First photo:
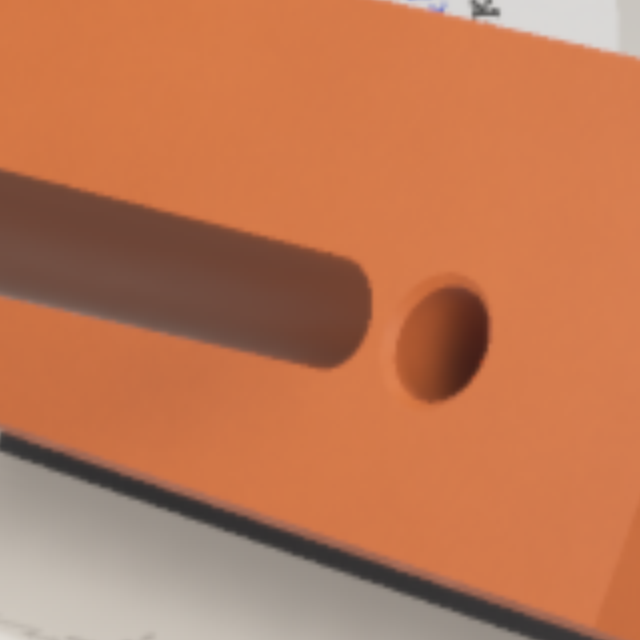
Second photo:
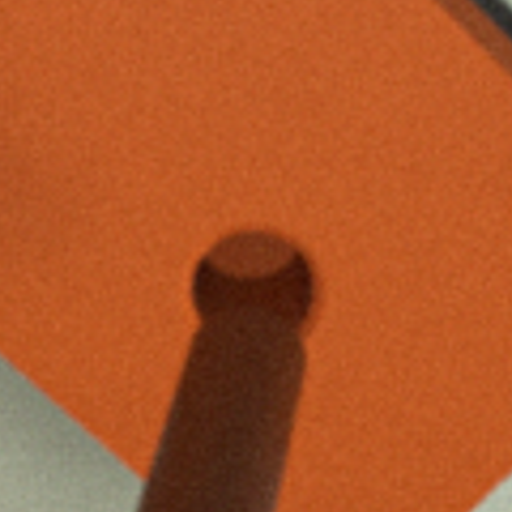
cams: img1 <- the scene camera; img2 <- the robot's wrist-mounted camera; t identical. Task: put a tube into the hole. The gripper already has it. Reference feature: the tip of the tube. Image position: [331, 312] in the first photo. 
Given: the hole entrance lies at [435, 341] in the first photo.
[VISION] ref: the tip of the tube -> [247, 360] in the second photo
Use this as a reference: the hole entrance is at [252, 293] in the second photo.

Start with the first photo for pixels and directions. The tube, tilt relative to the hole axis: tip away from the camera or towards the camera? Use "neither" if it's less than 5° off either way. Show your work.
If it were straight, the tube would be seen about 45° from end-on
It's seen about 47° from end-on
Its rear end leans 47 - 45 = 2° away from the camera, so its tip points towards the camera
Answer: neither

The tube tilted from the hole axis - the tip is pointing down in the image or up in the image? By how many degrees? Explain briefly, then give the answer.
Tip at [331, 312]
20 mm back along its center line: [85, 253]
If it were straight, that would be at [106, 212]
The difference has a component of 45.9 px down in the image
At about 17.41 px/mm, that's 45.9 / 17.41 = 2.6 mm
Its rear end leans asin(2.6 / 20) = 7° that way, so its tip points up in the image
Answer: 7° up
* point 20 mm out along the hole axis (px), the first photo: [222, 245]
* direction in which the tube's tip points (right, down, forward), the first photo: [0.67, 0.17, 0.73]
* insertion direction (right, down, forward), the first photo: [0.60, 0.29, 0.74]
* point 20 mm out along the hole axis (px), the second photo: [256, 397]
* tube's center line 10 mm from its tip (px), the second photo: [228, 428]
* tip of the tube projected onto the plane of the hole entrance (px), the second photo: [245, 310]
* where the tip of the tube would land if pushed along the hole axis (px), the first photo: [434, 359]
